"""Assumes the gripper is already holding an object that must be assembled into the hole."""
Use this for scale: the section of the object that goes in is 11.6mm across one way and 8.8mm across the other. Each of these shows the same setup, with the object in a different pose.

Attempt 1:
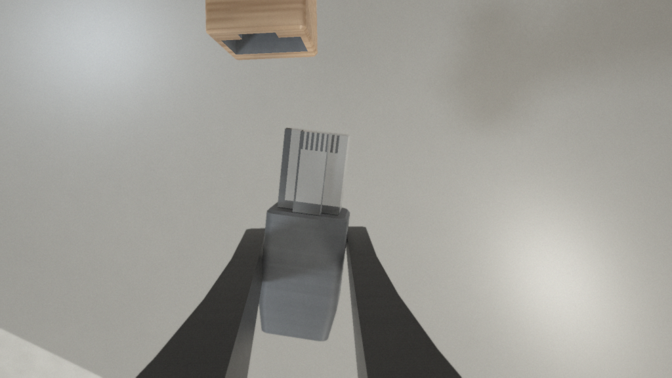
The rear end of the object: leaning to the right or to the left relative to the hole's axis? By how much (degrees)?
7° left
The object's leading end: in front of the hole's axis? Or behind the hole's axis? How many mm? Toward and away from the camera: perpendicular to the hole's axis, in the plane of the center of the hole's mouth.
12.0 mm behind
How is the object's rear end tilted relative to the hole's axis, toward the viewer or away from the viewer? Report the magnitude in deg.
9° away

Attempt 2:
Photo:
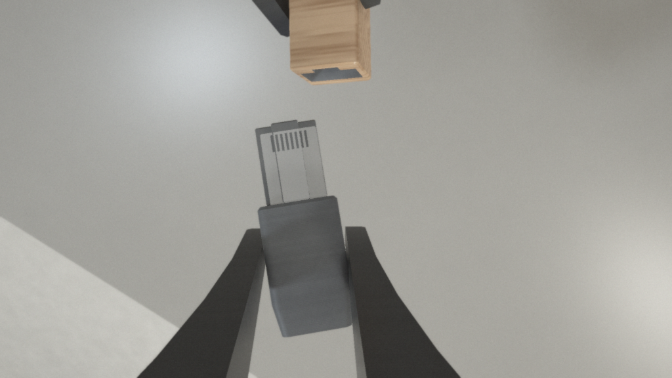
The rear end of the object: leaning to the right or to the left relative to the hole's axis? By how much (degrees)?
8° right
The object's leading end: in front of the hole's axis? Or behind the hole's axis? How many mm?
8.4 mm in front
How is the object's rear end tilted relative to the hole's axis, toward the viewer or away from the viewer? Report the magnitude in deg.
3° toward

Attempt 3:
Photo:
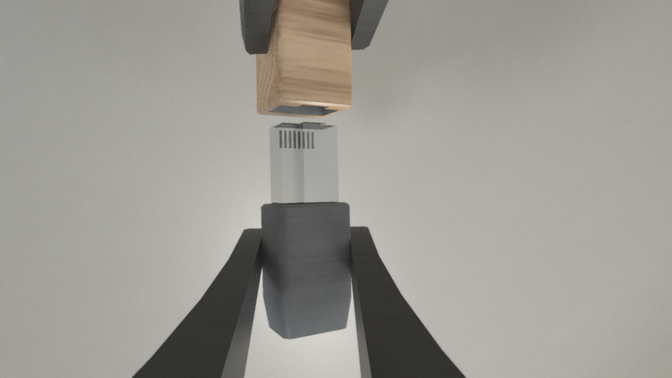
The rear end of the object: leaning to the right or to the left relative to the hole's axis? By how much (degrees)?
0°
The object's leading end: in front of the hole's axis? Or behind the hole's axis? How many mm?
0.1 mm behind
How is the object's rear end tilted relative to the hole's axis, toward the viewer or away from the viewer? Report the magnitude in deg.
0°

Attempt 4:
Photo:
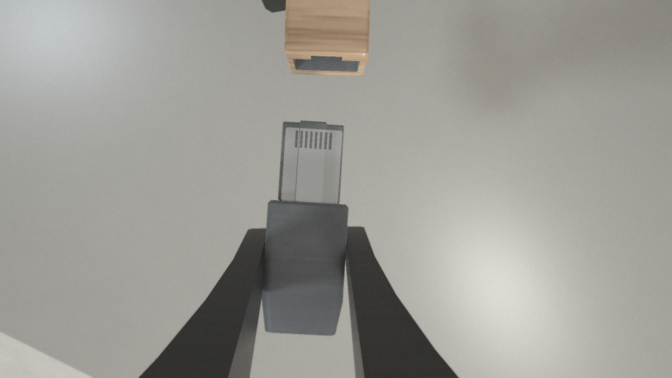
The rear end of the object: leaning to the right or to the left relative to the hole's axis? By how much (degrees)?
2° left
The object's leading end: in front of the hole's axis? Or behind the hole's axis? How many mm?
3.6 mm behind
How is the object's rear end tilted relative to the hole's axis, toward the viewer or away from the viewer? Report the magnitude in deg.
2° toward
